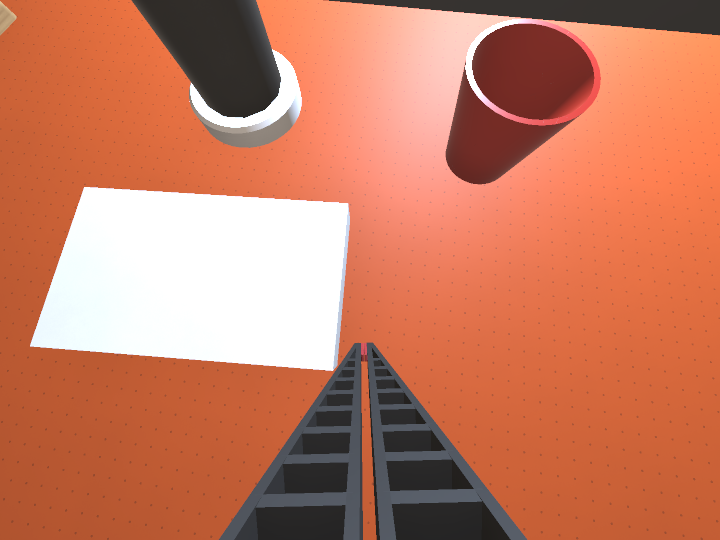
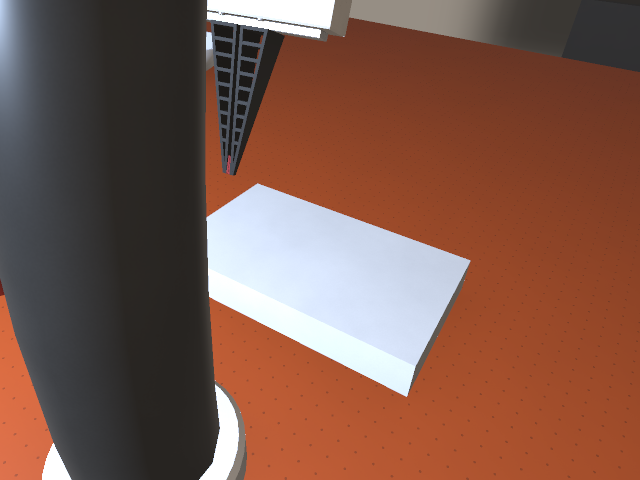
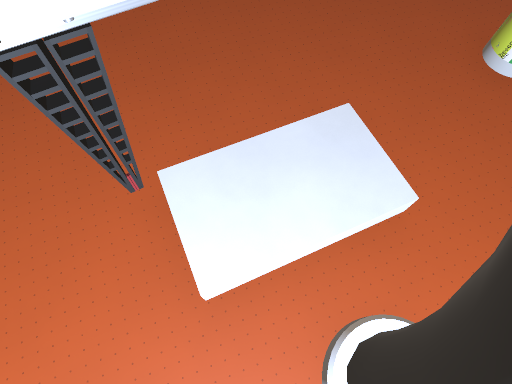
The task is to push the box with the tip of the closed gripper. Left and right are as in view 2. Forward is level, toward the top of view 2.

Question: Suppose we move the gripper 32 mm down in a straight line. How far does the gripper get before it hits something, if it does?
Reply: All the way
